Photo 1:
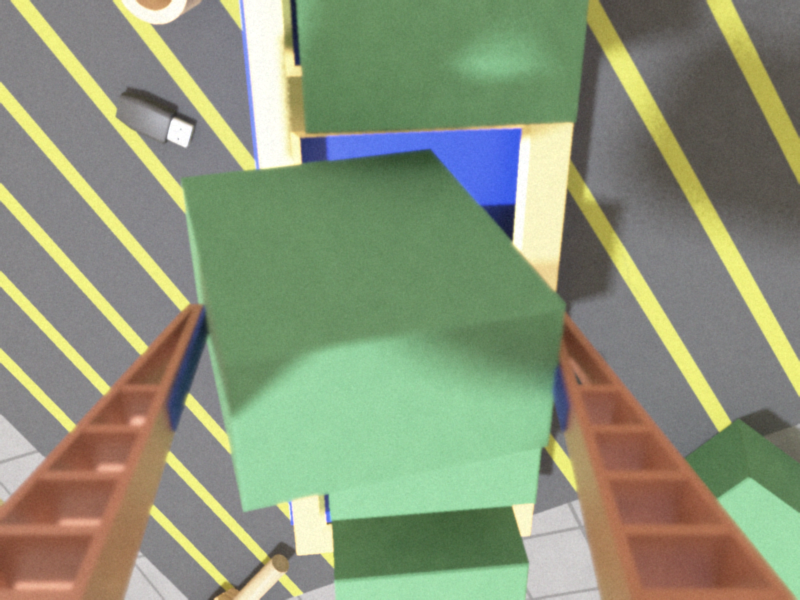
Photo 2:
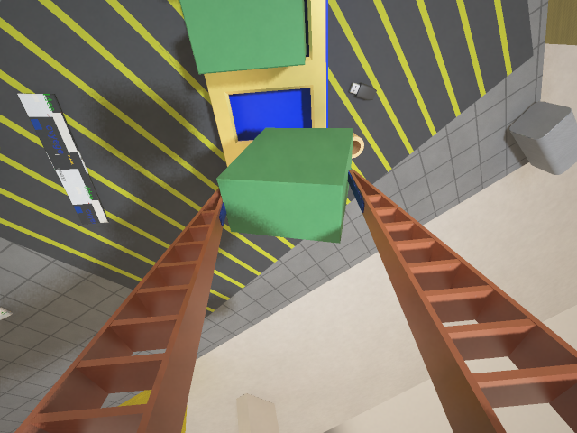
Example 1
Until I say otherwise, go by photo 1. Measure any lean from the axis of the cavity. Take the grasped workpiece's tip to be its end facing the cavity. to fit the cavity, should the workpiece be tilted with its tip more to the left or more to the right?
right

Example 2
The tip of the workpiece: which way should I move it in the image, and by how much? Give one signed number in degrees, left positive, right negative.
-11°

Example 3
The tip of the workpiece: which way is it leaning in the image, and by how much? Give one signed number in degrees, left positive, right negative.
11°

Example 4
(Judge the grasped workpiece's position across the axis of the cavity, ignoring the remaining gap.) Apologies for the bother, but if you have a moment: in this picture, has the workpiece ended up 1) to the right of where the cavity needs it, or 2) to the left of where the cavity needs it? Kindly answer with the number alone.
2

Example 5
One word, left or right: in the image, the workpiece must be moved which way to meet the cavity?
right

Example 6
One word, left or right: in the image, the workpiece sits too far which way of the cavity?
left

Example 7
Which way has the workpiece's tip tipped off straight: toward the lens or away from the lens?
Toward the lens, by 2°.

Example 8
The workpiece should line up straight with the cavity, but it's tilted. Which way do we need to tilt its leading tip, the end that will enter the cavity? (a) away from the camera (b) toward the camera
a

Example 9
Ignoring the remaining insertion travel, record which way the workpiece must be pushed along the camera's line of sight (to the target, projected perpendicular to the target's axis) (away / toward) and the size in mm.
Away, 15.5 mm
